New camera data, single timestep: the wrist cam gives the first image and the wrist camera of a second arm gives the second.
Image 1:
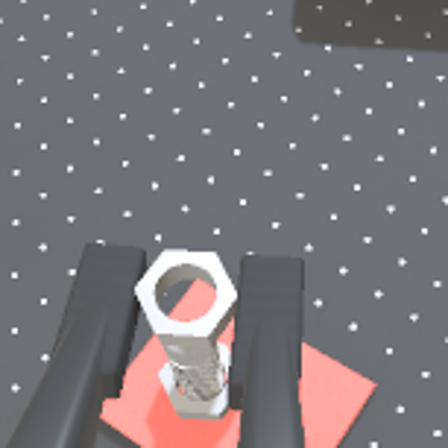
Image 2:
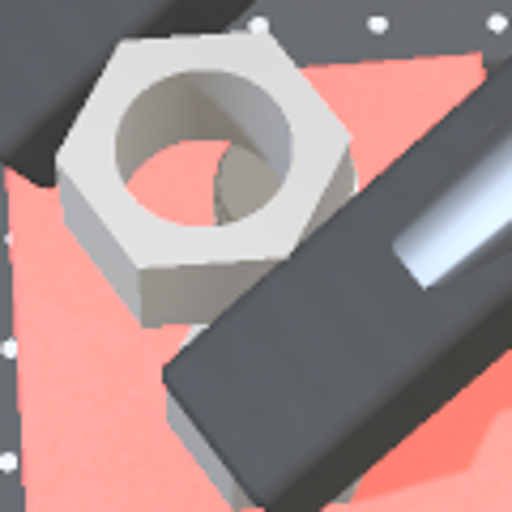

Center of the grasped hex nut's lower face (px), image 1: [190, 306]
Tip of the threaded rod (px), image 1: [189, 344]
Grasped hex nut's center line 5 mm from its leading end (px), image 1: [186, 296]
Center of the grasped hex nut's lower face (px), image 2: [204, 215]
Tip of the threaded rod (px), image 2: [286, 180]
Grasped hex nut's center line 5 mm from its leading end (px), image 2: [204, 166]
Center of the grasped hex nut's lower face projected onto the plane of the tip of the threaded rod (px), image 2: [205, 235]
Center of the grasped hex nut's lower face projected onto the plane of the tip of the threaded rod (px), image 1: [191, 310]
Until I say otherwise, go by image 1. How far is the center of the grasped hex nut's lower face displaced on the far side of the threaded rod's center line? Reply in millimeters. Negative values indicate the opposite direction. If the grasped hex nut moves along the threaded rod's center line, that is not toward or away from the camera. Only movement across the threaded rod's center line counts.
5.1
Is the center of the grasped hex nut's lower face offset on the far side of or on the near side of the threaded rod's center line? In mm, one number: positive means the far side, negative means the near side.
5.1
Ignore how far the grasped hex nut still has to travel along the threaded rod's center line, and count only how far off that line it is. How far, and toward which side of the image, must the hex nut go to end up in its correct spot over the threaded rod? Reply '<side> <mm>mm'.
left 1.7mm
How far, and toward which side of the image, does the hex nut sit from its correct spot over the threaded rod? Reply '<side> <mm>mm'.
right 1.7mm
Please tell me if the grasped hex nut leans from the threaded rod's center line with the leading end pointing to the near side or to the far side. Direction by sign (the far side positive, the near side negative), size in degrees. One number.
0
